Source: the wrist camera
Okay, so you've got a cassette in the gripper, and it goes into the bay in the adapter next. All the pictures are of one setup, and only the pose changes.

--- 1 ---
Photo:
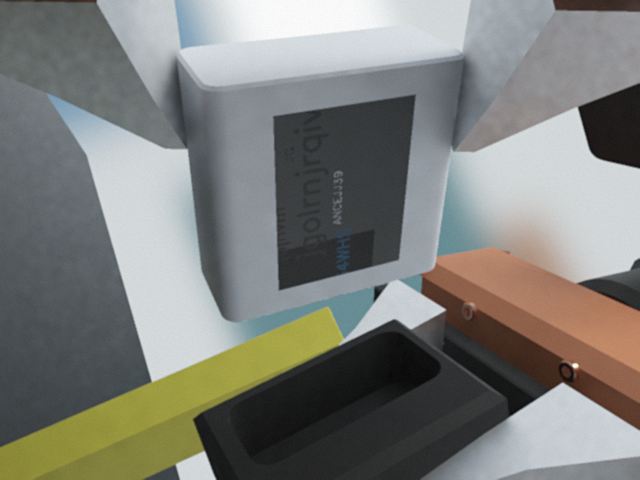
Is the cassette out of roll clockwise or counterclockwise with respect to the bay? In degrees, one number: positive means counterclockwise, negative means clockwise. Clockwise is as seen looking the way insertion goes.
-5
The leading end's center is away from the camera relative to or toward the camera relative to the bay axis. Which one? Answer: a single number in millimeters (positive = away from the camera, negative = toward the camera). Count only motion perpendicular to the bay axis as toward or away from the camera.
-6.1
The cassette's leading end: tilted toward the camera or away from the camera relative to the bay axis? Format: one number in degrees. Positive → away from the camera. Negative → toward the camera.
11
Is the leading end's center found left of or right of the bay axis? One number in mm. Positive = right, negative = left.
2.8
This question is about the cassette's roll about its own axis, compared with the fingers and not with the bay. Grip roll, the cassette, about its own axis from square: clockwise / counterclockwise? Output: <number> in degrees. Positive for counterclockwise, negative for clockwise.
23
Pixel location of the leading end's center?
(319, 268)
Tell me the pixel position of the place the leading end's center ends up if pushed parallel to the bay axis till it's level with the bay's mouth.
(351, 405)
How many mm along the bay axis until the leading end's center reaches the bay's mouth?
32.9 mm

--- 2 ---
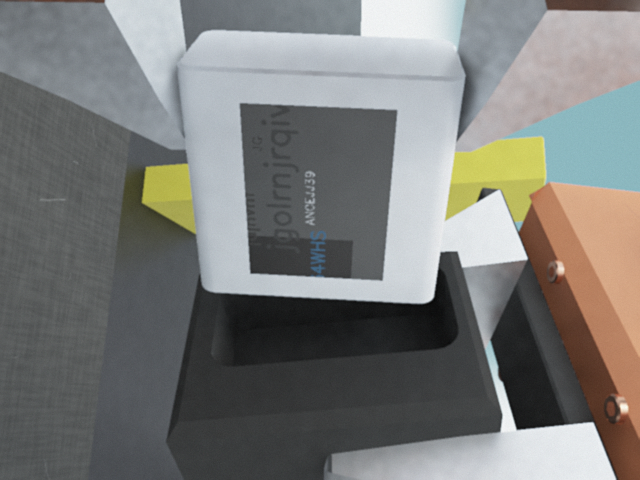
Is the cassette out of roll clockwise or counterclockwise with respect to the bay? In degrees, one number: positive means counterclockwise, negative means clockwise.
-5
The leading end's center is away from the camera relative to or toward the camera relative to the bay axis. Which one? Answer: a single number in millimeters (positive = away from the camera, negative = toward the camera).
3.8
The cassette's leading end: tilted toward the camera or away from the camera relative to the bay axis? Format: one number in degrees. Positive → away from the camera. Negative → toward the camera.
-5
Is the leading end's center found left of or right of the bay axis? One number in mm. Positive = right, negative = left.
-1.2
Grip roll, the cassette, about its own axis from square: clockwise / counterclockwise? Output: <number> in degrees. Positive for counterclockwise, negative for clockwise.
-5
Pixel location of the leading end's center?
(319, 268)
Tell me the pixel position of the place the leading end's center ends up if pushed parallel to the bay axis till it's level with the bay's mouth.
(324, 298)
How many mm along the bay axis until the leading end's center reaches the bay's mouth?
8.0 mm

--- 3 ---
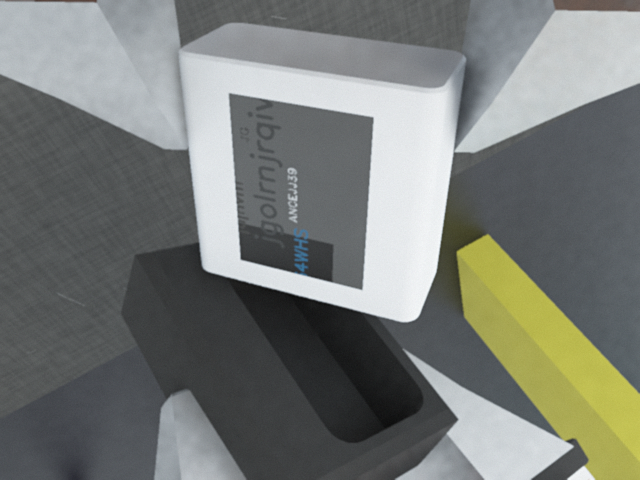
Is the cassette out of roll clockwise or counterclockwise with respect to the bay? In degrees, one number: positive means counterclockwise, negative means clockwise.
32
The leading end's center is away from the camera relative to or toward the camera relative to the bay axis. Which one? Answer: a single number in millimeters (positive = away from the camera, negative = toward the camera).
4.8
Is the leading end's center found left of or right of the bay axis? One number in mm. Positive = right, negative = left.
-5.2
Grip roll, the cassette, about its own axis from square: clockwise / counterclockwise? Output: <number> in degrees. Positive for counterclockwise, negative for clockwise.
-22
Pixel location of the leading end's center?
(319, 268)
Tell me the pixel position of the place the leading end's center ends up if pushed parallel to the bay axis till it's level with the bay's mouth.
(303, 299)
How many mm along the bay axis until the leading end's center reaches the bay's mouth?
9.1 mm

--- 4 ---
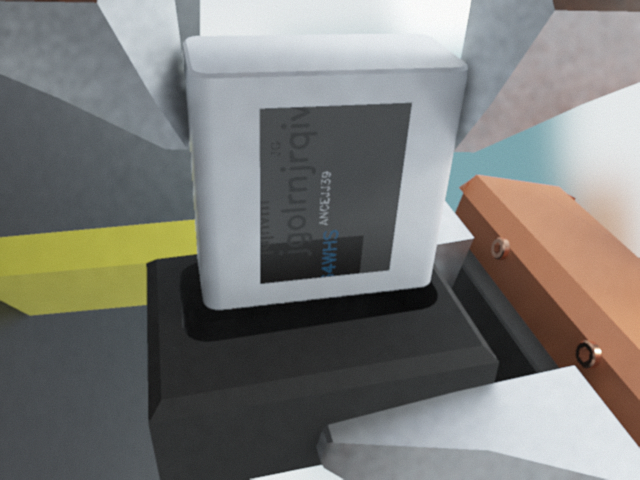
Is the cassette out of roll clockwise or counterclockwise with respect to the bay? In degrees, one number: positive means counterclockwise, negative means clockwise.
0
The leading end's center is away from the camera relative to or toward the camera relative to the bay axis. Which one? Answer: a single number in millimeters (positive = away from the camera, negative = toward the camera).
3.5
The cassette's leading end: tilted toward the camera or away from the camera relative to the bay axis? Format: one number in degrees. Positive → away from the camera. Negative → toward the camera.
0
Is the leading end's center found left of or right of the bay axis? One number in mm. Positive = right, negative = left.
1.1
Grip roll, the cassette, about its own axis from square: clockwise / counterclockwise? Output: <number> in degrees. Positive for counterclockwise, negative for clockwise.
13
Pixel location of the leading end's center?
(312, 269)
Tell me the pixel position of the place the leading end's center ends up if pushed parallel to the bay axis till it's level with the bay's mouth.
(312, 273)
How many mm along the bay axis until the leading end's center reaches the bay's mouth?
0.9 mm

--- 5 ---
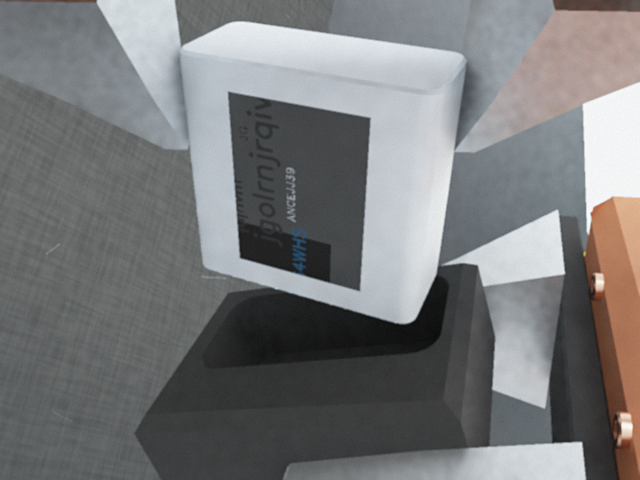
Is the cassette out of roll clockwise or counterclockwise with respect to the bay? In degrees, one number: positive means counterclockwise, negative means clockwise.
-8
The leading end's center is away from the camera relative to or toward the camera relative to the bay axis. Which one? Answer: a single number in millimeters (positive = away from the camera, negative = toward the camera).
6.3
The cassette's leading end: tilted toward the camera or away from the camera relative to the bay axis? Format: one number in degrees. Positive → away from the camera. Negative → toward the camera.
12
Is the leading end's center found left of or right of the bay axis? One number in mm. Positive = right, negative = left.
2.7
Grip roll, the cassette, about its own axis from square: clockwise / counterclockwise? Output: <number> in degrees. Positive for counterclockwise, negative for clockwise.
-24
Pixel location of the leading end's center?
(319, 268)
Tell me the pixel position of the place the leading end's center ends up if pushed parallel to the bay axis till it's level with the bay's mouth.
(330, 299)
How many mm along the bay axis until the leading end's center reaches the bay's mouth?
7.1 mm

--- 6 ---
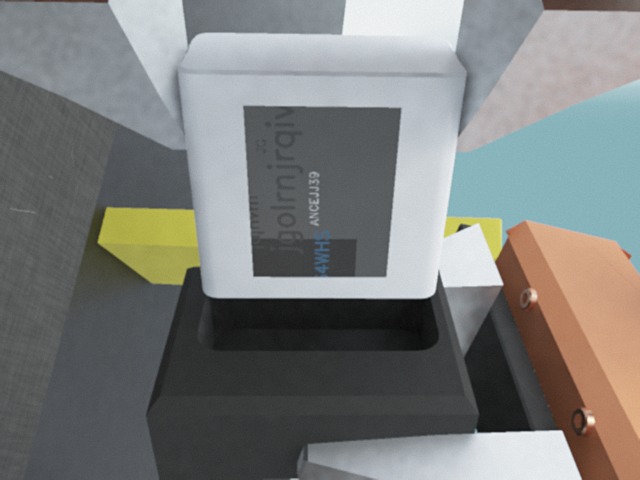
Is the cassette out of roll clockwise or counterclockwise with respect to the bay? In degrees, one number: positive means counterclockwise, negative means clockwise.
0
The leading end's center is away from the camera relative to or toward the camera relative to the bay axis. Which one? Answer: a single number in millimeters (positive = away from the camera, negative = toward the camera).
0.0
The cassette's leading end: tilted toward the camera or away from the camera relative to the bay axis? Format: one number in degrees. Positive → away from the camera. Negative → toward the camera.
0
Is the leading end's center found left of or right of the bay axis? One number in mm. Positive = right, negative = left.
0.0
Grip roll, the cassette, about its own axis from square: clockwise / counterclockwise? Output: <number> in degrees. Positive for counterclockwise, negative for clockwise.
0
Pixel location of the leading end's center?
(319, 268)
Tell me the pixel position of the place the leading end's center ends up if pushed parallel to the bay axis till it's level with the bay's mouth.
(318, 310)
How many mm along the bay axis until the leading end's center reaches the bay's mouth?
10.3 mm

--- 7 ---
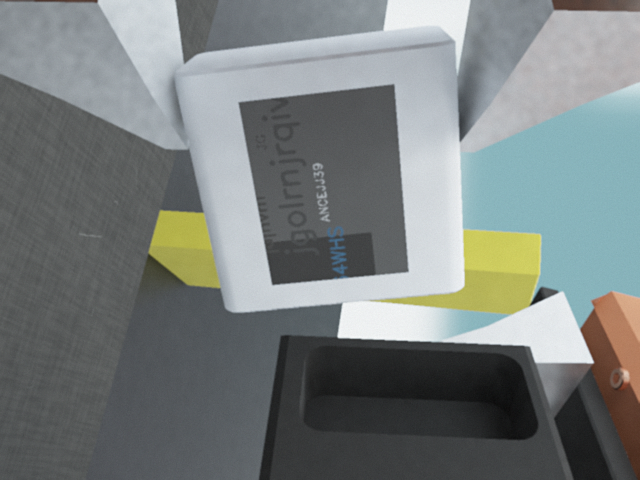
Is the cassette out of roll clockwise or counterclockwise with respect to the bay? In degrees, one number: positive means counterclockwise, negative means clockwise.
1
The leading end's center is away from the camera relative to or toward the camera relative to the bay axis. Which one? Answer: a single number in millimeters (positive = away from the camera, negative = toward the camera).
1.6
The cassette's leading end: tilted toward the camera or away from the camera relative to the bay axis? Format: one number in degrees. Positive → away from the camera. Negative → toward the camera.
-7
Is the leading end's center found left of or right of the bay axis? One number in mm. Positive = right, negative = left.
-15.5
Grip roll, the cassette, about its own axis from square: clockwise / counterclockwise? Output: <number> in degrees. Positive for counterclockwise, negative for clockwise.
-3
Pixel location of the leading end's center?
(343, 277)
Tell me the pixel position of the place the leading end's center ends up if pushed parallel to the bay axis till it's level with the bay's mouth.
(339, 374)
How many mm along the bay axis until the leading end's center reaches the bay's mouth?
24.8 mm

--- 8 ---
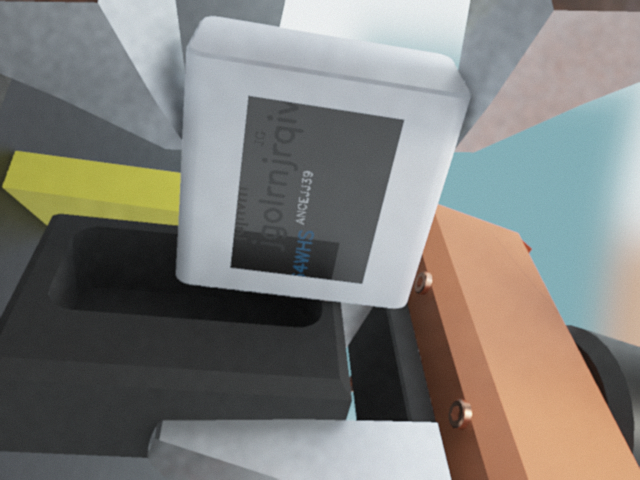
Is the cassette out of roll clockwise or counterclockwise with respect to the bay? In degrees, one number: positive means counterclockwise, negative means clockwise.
-3
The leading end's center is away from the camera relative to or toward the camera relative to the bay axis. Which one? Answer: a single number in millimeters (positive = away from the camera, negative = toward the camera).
4.9
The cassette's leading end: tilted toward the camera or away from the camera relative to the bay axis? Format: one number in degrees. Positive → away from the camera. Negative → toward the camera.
-2
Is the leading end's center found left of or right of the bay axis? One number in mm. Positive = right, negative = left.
17.7
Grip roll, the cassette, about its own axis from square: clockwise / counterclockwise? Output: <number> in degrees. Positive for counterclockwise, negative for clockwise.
0
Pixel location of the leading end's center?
(294, 266)
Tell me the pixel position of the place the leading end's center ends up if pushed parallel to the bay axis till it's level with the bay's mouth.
(293, 268)
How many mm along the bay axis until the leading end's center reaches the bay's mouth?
0.5 mm
